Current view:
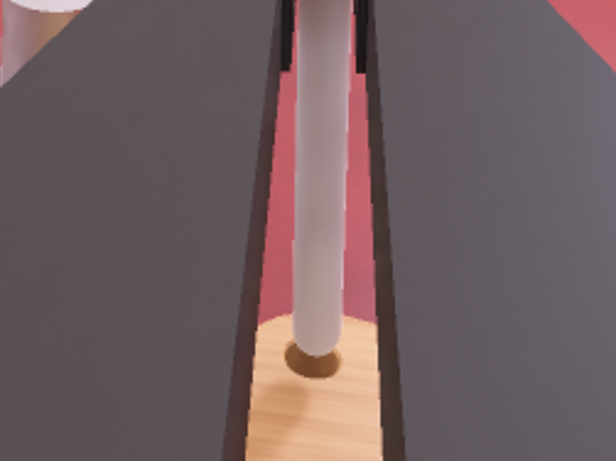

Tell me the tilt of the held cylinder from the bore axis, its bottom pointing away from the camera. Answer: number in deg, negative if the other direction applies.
1.3
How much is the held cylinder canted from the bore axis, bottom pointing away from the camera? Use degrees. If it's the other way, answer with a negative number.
1.3
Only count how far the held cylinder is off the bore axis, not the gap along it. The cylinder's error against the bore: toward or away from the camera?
Toward
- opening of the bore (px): (312, 357)
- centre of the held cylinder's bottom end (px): (316, 349)
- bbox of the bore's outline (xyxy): [285, 338, 339, 377]
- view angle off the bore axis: 51.2 degrees
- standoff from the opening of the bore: 3 mm
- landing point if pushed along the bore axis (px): (313, 366)
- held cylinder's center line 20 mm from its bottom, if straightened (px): (344, 214)
